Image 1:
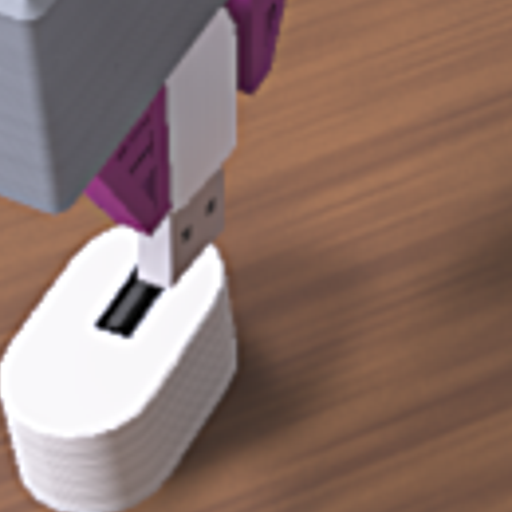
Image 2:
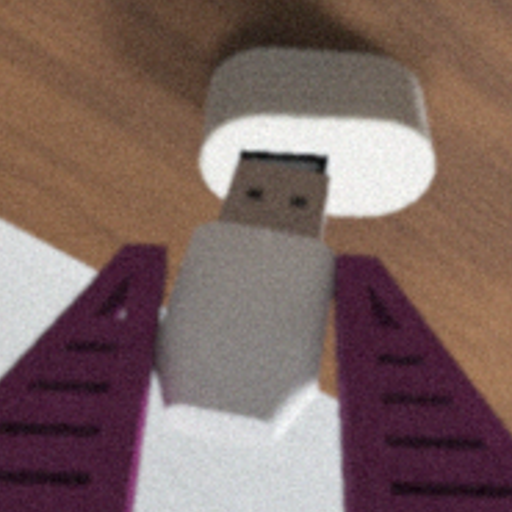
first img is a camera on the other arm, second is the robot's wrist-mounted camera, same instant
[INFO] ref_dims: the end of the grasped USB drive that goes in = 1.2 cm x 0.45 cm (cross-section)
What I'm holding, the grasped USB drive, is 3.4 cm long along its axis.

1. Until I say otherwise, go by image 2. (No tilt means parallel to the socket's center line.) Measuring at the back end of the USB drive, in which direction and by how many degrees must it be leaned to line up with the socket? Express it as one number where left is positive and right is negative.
-10°
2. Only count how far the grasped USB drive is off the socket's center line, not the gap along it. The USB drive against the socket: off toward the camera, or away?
toward the camera
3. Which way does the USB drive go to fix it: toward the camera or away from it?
Away from the camera, 6.8 mm.
